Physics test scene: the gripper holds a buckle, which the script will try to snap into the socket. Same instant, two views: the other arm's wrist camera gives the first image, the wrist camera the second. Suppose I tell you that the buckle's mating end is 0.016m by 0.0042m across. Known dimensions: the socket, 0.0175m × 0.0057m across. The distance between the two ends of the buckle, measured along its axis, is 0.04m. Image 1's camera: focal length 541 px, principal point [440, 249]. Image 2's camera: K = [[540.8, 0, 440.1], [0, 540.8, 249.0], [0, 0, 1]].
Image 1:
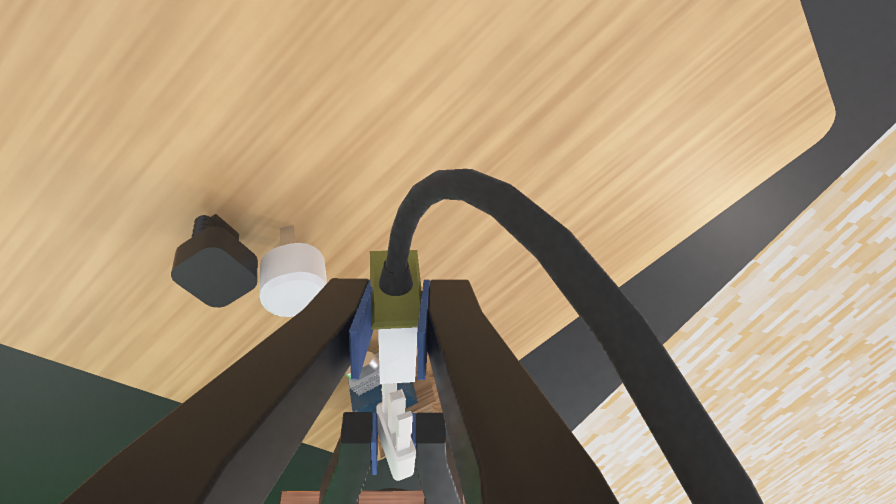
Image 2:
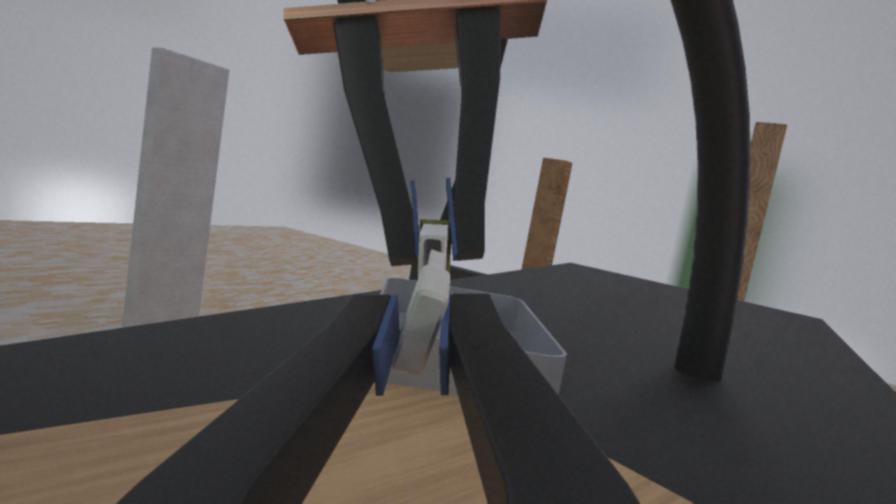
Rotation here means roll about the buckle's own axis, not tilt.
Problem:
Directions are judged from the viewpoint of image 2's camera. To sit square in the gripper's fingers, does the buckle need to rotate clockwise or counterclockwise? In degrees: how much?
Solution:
21 deg counterclockwise

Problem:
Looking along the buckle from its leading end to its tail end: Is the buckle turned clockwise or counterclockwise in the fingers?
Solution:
counterclockwise

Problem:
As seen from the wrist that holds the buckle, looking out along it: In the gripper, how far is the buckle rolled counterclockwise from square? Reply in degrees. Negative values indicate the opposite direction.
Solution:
-21
